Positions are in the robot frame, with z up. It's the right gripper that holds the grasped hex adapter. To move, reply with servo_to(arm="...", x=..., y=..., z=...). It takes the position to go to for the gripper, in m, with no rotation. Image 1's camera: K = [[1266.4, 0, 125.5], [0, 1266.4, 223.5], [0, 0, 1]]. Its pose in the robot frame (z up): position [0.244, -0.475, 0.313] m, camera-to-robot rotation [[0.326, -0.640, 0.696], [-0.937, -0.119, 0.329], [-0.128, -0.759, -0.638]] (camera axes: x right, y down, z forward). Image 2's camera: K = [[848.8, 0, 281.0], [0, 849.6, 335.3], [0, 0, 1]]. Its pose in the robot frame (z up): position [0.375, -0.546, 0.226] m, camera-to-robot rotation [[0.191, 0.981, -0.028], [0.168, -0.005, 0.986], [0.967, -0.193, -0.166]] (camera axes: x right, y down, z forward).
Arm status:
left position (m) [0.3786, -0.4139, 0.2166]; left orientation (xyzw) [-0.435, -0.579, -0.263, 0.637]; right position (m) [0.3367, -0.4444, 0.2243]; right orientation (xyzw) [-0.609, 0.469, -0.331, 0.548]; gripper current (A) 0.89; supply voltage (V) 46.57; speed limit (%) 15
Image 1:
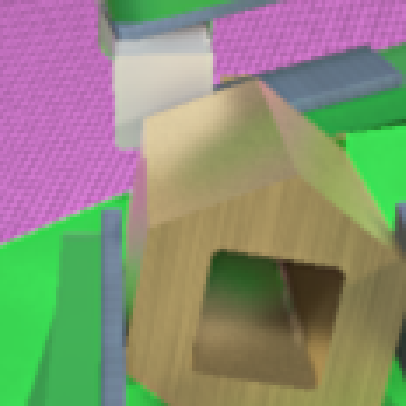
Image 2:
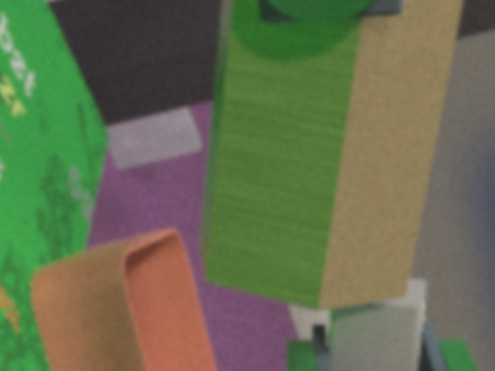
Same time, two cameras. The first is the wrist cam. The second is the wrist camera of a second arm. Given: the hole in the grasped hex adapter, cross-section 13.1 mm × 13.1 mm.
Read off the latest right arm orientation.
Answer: [-0.609, 0.469, -0.331, 0.548]

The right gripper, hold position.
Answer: servo_to(arm="right", x=0.3367, y=-0.4444, z=0.2243)

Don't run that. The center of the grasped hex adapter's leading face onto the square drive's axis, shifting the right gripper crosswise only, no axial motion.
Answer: servo_to(arm="right", x=0.3368, y=-0.4363, z=0.2353)
